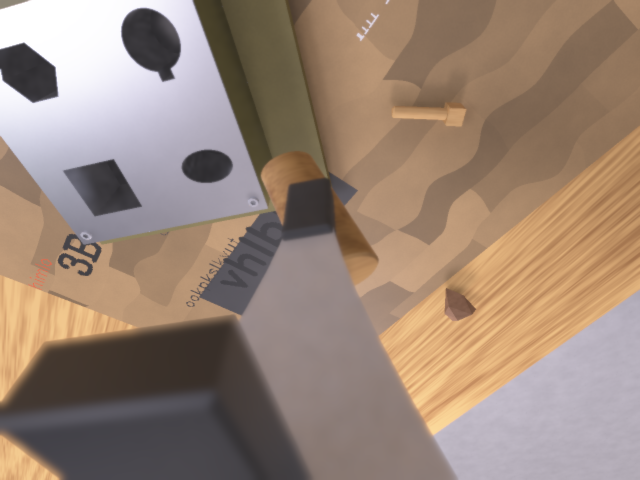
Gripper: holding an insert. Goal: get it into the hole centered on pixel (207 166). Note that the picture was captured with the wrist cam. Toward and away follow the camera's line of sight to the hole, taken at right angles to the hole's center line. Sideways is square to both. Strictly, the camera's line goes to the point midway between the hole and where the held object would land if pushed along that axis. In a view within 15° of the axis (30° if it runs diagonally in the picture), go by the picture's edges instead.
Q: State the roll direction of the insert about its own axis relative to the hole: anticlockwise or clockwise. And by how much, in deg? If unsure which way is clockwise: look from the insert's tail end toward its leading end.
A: 1 degree clockwise

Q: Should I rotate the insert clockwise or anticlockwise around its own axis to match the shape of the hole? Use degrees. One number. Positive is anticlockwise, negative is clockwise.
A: 1

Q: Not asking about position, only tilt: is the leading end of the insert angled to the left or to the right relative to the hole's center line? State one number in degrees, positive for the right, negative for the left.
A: -20

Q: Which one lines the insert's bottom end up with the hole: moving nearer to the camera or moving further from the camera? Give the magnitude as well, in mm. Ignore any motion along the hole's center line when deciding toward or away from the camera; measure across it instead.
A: 21 mm further

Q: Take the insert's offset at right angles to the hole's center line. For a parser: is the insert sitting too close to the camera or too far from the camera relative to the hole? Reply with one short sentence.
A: It is too close to the camera.

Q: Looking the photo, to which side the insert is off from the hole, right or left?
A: Right

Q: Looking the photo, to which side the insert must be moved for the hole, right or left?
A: Left

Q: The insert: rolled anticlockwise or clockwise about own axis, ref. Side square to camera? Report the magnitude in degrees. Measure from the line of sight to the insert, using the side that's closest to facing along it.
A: 11 degrees clockwise

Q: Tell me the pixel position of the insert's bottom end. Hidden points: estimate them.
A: x=287, y=167

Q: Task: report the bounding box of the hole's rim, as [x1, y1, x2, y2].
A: [181, 149, 232, 183]

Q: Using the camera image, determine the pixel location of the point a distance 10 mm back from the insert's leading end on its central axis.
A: x=294, y=181

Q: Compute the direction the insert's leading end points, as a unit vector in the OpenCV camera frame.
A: [-0.34, -0.64, 0.69]

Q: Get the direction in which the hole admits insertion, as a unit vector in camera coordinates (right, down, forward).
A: [0.00, -0.61, 0.79]

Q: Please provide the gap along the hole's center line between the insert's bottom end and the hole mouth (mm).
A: 15

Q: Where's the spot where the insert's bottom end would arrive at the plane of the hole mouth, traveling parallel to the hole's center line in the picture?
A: x=289, y=152

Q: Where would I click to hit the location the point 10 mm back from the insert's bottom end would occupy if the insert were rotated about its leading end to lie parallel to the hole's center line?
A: x=285, y=179
